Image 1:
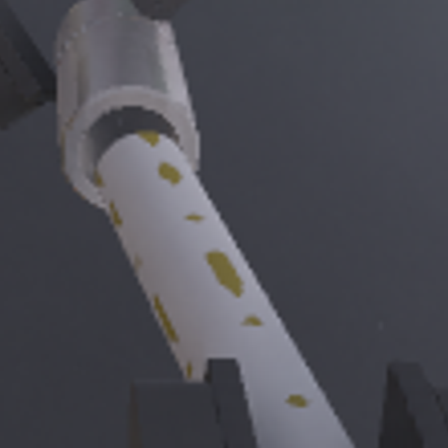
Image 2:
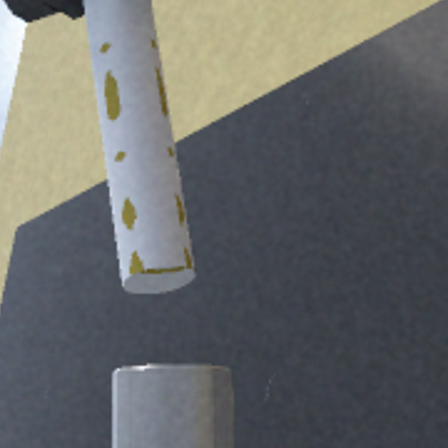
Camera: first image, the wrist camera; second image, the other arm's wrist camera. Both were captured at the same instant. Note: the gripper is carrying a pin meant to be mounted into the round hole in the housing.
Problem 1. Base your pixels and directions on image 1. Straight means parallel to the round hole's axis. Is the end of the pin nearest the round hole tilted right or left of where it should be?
left
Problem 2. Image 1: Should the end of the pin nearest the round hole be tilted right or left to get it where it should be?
right
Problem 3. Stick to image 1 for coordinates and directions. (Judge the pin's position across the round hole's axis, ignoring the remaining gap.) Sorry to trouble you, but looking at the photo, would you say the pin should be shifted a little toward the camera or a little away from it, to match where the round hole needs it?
away
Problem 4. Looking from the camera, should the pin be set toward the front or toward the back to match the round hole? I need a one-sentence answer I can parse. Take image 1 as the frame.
It should be set toward the back.
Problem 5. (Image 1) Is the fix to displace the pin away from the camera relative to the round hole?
Yes
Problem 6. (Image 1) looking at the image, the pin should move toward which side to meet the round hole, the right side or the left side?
the left side
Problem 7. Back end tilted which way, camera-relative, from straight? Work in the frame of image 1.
Away from the camera.
